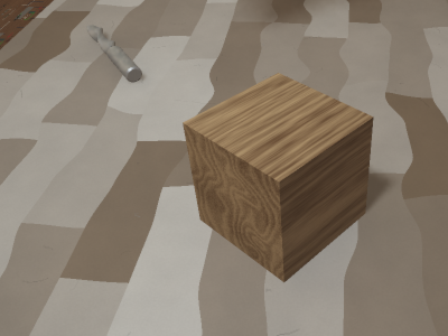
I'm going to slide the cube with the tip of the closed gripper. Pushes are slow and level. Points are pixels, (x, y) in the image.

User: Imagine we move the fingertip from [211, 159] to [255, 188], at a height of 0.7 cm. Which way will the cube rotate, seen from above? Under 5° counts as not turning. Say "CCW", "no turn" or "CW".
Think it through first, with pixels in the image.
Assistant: In the image, it goes mostly right.
The center of mass is at [281, 171]. Projected to the push's height, it's at [282, 206].
The push's line passes through the center of mass.
Pushing right, through the center of mass, slides it with almost no turn.
Answer: no turn
